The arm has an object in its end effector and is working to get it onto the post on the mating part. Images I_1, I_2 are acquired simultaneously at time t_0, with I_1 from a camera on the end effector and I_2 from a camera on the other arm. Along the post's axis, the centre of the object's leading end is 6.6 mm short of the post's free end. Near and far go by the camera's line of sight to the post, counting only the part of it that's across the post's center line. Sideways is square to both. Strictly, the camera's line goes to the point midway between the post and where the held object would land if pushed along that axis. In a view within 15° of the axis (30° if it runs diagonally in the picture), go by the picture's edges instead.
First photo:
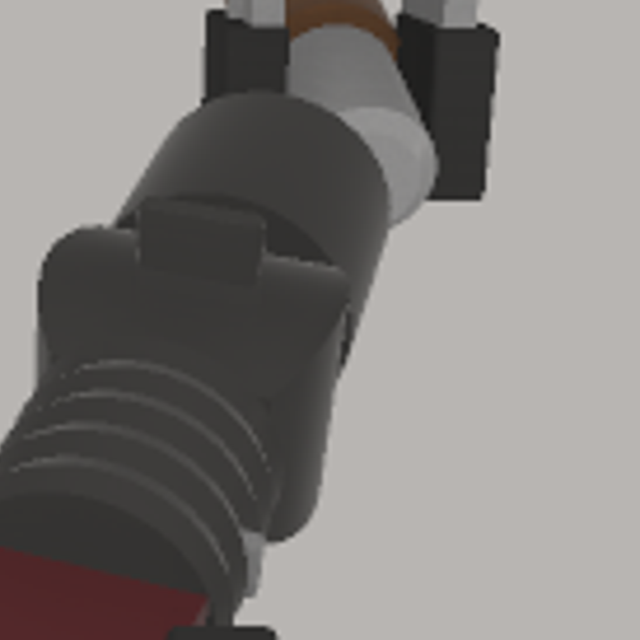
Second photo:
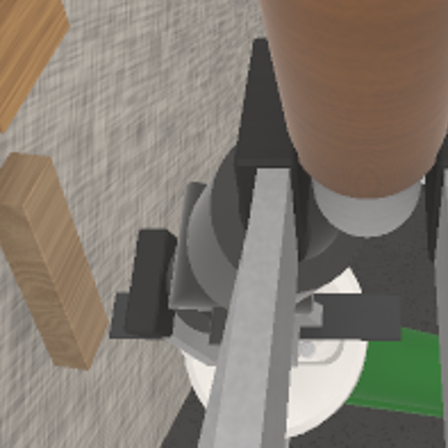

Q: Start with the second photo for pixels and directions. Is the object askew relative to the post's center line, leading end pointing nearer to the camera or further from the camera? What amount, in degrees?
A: 3 degrees nearer

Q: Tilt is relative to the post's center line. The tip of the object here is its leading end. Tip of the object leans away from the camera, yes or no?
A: No

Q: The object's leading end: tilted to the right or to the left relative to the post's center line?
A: Right

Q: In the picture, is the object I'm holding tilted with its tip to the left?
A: No
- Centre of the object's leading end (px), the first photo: (267, 204)
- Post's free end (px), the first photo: (366, 182)
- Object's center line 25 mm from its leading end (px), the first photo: (208, 330)
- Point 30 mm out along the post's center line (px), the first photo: (424, 339)
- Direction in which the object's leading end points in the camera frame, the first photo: [0.33, -0.52, 0.79]
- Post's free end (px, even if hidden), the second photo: (367, 184)
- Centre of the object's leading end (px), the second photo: (292, 202)
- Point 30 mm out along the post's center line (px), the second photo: (366, 235)
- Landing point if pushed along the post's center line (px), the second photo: (289, 190)
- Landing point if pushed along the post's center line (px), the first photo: (260, 173)

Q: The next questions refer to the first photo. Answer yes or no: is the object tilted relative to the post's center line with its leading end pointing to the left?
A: No
